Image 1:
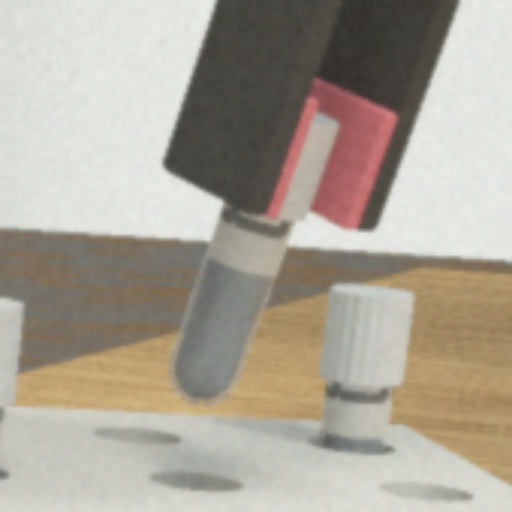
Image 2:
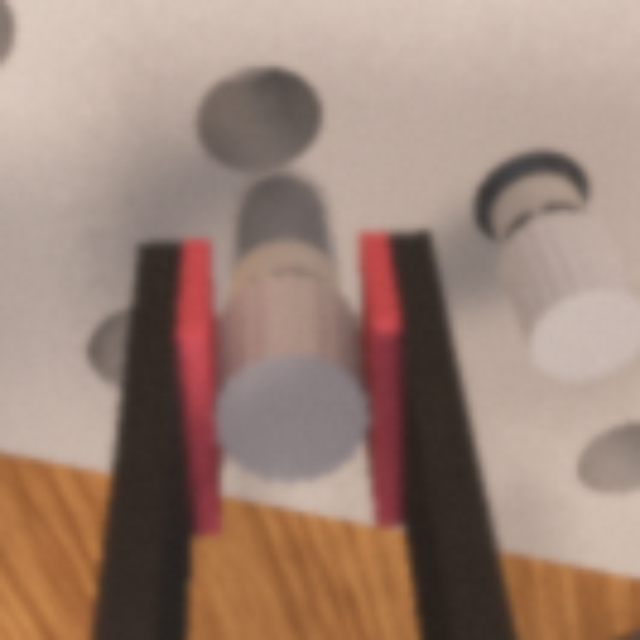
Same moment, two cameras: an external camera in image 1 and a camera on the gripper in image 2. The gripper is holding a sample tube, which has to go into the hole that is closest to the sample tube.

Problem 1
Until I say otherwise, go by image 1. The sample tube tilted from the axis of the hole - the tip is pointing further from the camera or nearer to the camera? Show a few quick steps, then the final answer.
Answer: If it were straight, the sample tube would be seen about 81° from end-on
It's seen about 77° from end-on
Its rear end leans 81 - 77 = 4° nearer to the camera, so its tip points further from the camera
Answer: further
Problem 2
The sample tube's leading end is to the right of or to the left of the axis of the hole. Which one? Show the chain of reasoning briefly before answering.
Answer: Tip at (192, 402), hole at (196, 481)
Gap along the axis ≈ 10.9 mm
Pushed straight in, it lands at (184, 479)
Its miss has a component of 12.6 px to the left
Scale that way ≈ 7.18 px/mm
Offset = 12.6 / 7.18 = 1.8 mm
Answer: left
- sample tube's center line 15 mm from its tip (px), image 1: (228, 301)
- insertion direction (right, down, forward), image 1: [-0.07, 0.95, 0.29]
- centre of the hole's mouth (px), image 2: (259, 120)
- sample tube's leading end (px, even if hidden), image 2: (281, 194)
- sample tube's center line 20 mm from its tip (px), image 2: (285, 288)
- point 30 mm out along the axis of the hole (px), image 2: (301, 301)
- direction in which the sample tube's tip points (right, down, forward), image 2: [-0.04, -0.49, 0.87]
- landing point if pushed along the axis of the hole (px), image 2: (267, 133)
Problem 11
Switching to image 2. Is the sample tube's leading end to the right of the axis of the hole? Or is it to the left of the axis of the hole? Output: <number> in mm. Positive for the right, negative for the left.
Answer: +0.4
